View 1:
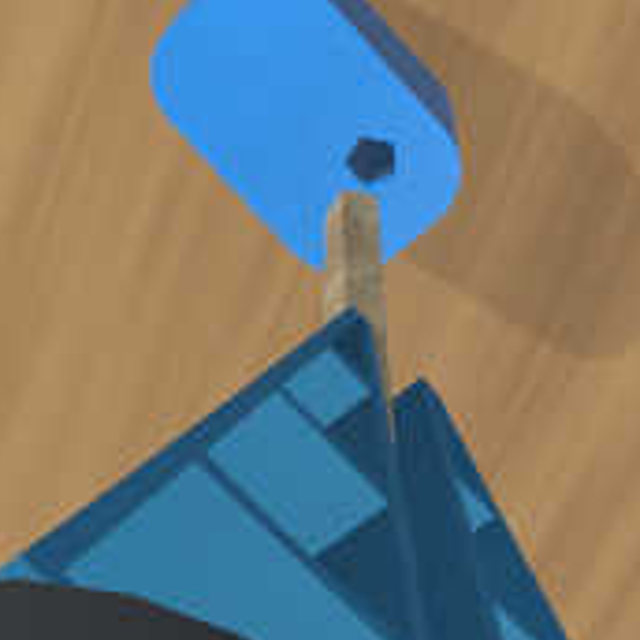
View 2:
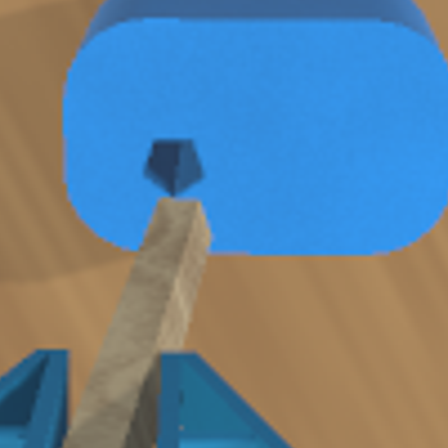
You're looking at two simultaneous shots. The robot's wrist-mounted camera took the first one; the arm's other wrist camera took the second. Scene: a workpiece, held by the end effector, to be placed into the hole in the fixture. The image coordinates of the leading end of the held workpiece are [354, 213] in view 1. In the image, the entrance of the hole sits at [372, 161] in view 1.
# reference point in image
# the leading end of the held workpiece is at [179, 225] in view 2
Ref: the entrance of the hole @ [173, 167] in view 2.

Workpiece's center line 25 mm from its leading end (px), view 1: [356, 300]
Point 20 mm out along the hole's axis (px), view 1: [370, 208]
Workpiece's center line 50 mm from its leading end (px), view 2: [111, 428]
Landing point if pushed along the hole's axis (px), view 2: [188, 160]
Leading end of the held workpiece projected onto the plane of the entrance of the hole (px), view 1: [359, 156]
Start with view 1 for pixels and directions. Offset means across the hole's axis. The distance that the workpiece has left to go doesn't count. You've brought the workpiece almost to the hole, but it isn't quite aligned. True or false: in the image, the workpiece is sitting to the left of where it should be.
True
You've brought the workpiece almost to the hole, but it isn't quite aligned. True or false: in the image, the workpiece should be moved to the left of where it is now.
False
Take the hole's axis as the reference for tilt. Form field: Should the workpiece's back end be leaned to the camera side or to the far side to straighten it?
The back end should be leaned 2.6° to the camera side.
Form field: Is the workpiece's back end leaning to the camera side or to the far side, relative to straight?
The back end leans 2.6° to the far side.
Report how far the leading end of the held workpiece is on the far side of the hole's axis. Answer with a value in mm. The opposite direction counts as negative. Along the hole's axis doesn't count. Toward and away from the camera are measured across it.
-1
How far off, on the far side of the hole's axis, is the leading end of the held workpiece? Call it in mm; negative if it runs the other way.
-1
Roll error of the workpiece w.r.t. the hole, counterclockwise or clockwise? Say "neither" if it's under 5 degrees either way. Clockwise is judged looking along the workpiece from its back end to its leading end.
neither
